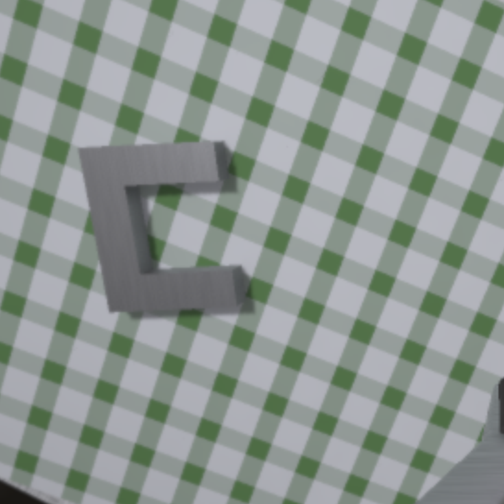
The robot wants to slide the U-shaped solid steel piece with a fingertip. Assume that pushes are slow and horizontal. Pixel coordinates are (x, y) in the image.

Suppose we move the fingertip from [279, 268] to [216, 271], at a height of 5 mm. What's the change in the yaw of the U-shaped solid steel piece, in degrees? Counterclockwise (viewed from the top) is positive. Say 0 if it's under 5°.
-16
